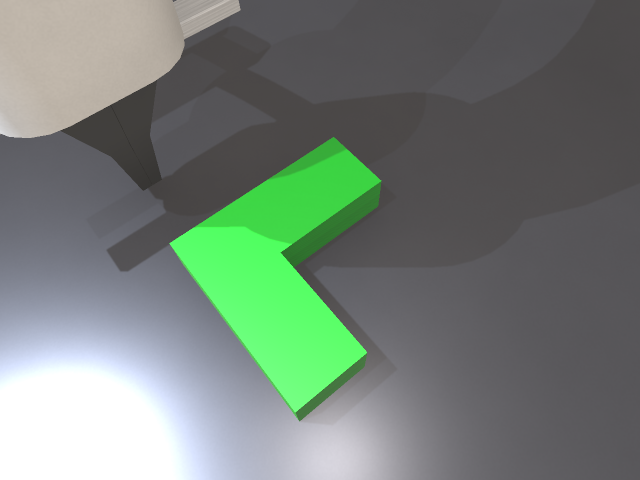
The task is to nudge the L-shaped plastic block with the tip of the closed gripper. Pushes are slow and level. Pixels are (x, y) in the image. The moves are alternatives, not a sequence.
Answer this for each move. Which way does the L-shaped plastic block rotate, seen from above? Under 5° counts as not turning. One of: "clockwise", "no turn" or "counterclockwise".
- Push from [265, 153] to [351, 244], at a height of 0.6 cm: clockwise
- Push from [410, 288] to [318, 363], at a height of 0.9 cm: clockwise
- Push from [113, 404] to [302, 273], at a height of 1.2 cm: counterclockwise
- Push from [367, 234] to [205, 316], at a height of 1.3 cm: clockwise
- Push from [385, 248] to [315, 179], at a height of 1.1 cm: counterclockwise
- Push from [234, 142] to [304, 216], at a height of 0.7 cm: clockwise
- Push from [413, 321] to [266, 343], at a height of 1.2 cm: clockwise
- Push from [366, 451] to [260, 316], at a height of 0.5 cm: clockwise
